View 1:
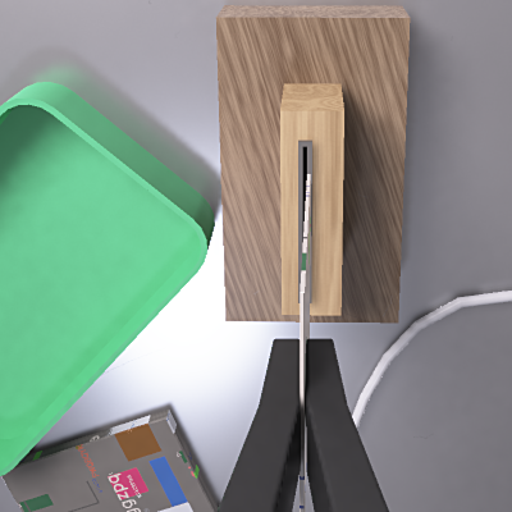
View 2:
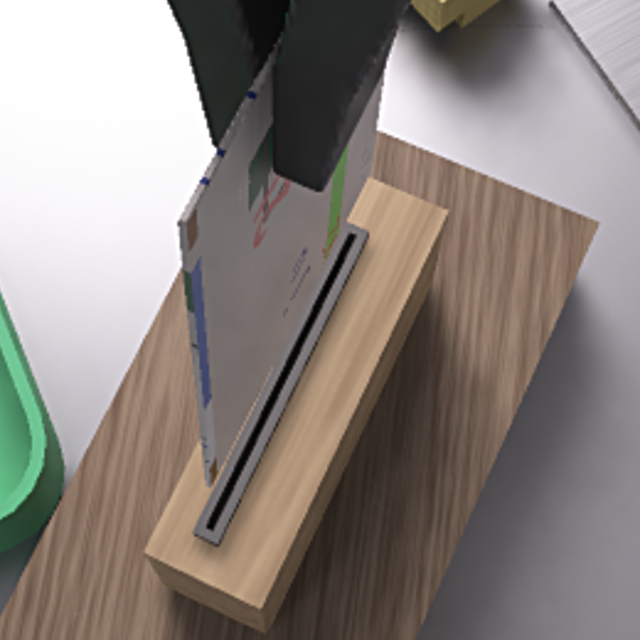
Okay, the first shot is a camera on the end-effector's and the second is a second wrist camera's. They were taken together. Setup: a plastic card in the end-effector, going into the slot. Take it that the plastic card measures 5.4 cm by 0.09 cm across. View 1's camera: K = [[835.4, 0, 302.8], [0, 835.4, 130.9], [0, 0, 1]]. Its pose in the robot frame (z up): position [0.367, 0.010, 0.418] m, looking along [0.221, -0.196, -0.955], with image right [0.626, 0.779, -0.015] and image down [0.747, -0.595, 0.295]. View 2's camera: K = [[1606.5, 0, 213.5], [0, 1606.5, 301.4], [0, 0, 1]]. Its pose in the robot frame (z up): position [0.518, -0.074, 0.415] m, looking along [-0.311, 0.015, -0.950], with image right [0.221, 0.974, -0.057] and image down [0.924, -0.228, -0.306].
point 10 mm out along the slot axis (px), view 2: x=282, y=360
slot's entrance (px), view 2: x=283, y=377
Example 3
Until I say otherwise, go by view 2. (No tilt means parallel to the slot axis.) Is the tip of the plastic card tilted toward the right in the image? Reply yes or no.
no
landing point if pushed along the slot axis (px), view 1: x=309, y=222
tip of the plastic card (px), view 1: x=308, y=261
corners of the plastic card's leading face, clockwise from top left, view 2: x=361, y=179, x=366, y=181, x=215, y=479, x=210, y=477
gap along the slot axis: 29 mm
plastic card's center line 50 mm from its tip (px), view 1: x=305, y=337
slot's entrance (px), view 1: x=305, y=225
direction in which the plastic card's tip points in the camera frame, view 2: [0.02, 0.38, 0.92]
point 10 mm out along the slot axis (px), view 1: x=304, y=237
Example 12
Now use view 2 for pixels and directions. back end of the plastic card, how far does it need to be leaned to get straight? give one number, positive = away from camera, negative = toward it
-5°
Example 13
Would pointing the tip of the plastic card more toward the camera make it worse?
Yes
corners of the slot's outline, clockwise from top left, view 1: x=302, y=149, x=307, y=149, x=307, y=296, x=302, y=296
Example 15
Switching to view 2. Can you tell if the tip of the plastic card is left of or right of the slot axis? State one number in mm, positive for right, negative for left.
2
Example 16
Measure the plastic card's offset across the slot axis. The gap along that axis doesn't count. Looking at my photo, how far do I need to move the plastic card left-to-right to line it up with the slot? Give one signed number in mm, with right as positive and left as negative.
-2 mm
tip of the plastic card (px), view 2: x=291, y=324
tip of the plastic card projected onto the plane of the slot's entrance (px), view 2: x=293, y=376
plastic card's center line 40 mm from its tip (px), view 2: x=297, y=202
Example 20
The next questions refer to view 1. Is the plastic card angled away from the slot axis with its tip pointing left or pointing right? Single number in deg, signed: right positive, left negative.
0
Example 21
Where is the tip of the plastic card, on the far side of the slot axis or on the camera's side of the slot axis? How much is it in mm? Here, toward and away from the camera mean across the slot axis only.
camera's side, 1 mm
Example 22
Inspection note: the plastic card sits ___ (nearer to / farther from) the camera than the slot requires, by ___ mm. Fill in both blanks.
Nearer to, 1 mm
